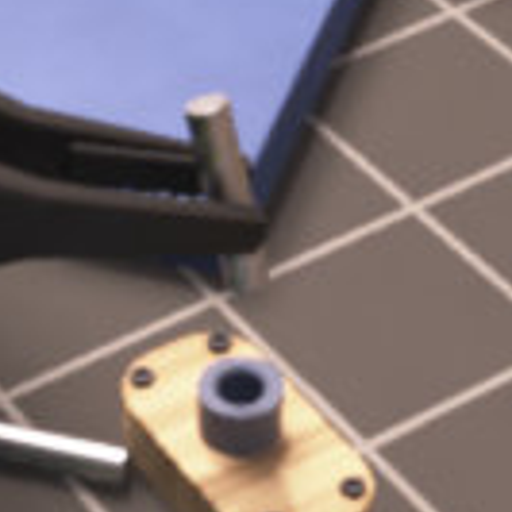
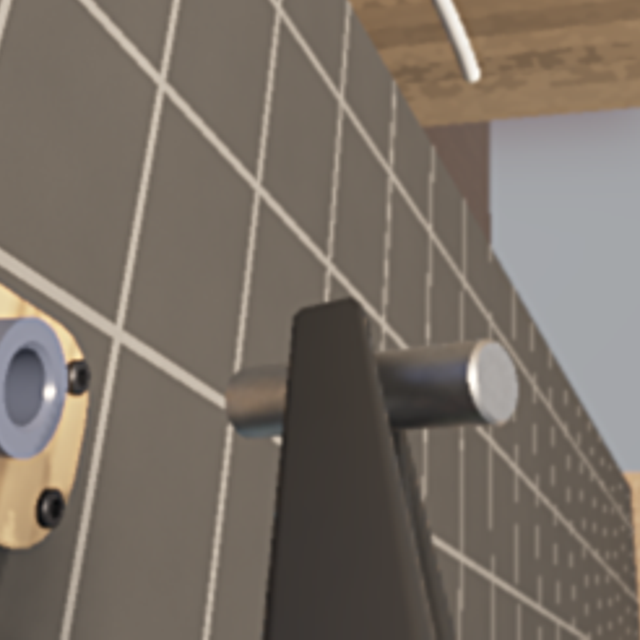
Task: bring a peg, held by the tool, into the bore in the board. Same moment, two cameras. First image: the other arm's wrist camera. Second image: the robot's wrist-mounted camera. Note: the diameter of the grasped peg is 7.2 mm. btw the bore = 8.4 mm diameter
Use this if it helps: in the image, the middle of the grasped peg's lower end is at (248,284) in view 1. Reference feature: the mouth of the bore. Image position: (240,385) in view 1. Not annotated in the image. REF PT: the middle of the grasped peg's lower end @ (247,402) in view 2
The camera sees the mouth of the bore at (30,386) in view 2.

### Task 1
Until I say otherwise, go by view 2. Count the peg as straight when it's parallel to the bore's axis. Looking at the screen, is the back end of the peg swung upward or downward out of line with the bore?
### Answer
upward
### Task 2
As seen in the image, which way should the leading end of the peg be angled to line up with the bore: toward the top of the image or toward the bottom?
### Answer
top
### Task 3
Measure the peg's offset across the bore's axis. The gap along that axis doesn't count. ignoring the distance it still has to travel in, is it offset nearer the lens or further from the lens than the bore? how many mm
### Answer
further from the lens, 2.6 mm
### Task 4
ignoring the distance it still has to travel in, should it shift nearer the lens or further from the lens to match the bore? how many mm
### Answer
nearer the lens, 2.6 mm
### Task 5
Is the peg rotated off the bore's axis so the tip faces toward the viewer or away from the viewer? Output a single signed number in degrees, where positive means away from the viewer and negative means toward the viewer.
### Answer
21
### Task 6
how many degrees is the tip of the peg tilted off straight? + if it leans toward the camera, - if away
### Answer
-21°
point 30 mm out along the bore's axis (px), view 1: (243,250)
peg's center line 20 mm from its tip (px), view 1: (221,168)
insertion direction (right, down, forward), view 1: [0.04, 0.61, 0.79]
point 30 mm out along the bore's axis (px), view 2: (278,388)
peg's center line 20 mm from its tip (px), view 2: (399,389)
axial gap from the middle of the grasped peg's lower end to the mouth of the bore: 25.4 mm
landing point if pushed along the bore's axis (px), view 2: (42,400)
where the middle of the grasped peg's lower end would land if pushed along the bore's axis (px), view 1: (246,397)
